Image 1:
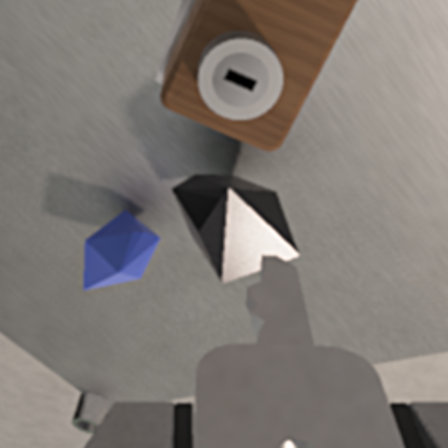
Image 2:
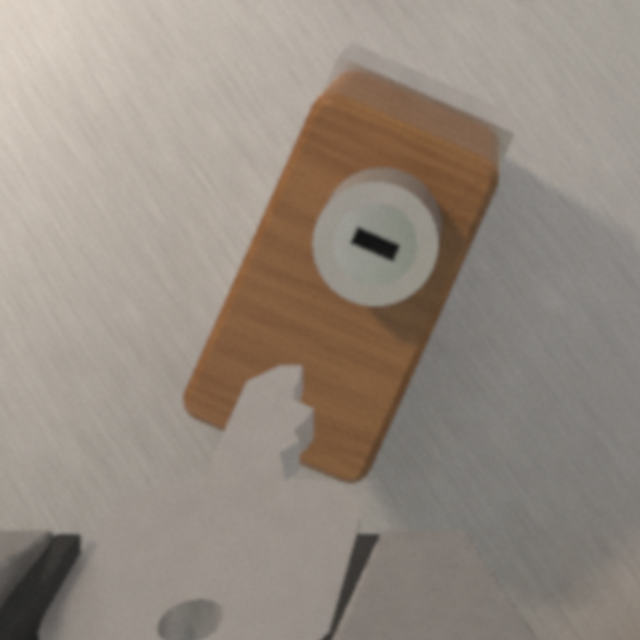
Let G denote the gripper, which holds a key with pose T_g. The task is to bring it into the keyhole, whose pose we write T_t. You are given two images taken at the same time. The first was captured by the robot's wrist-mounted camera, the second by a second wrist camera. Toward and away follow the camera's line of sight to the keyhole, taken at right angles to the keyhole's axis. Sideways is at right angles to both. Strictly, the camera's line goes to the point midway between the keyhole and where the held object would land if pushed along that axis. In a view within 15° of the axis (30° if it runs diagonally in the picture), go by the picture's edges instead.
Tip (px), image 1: [268, 263]
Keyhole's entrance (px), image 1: [240, 80]
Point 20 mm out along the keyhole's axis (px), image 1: [246, 108]
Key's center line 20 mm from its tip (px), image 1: [282, 359]
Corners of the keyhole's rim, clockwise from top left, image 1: [228, 68], [257, 80], [252, 91], [223, 79]
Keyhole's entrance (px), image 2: [375, 244]
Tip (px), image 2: [291, 378]
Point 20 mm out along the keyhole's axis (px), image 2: [357, 292]
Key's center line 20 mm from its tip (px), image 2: [244, 504]
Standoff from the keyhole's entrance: 63 mm
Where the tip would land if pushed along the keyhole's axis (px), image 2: [374, 193]
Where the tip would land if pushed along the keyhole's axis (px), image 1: [240, 112]
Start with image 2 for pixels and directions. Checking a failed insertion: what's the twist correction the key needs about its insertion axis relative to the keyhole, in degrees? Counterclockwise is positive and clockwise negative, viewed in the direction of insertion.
-24°
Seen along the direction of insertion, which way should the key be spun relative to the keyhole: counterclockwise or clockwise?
It should be spun clockwise.
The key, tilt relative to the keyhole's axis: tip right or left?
Left
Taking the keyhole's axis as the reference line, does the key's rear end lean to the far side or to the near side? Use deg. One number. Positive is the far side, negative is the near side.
1
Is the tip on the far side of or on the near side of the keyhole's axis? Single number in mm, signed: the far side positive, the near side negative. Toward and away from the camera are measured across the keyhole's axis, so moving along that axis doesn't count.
-7
